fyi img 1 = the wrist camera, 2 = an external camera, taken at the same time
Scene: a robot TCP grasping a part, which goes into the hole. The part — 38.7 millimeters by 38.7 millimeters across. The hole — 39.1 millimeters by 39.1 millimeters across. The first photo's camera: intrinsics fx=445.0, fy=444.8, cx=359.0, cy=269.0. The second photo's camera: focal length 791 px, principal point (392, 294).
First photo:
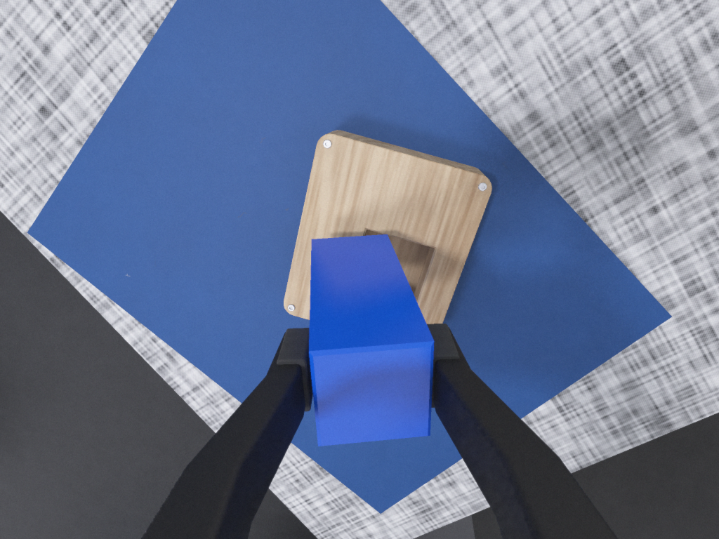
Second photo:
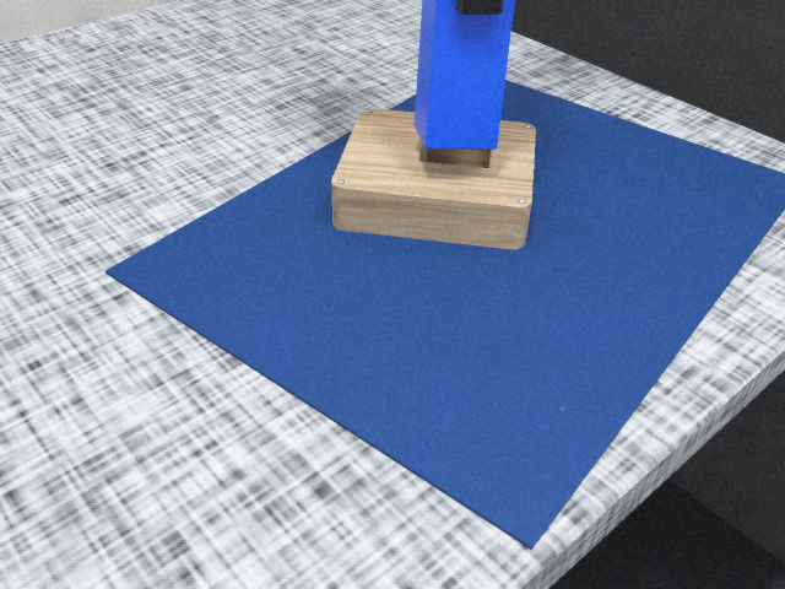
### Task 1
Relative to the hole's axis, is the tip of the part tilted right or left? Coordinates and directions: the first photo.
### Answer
left
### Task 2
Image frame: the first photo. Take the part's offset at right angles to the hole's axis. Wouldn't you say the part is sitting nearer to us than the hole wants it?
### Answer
Yes
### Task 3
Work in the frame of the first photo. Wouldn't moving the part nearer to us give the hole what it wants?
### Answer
No
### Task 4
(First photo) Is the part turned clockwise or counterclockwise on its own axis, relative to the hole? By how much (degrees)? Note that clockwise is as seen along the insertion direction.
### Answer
counterclockwise, 16°
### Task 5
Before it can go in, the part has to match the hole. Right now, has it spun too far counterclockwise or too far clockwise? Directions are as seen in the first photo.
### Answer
counterclockwise
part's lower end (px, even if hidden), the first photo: (351, 270)
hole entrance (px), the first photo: (390, 271)
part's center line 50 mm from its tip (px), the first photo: (359, 318)
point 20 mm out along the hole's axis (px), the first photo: (389, 284)
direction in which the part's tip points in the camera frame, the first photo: [-0.09, -0.41, 0.91]
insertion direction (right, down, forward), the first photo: [0.10, -0.36, 0.93]
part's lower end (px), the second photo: (453, 138)
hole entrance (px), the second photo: (457, 146)
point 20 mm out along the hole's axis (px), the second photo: (459, 115)
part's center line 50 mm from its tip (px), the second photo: (462, 44)
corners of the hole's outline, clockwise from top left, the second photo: (428, 127), (493, 133), (488, 167), (419, 160)
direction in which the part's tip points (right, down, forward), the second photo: [-0.05, 0.87, 0.48]
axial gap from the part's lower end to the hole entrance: 17 mm
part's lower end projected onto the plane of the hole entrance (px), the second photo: (451, 165)
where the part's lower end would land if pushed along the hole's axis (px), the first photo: (354, 259)
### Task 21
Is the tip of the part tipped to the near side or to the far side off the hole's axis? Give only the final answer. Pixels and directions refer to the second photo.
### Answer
near side
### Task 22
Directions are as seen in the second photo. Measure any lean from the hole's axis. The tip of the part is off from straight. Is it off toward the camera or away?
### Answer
toward
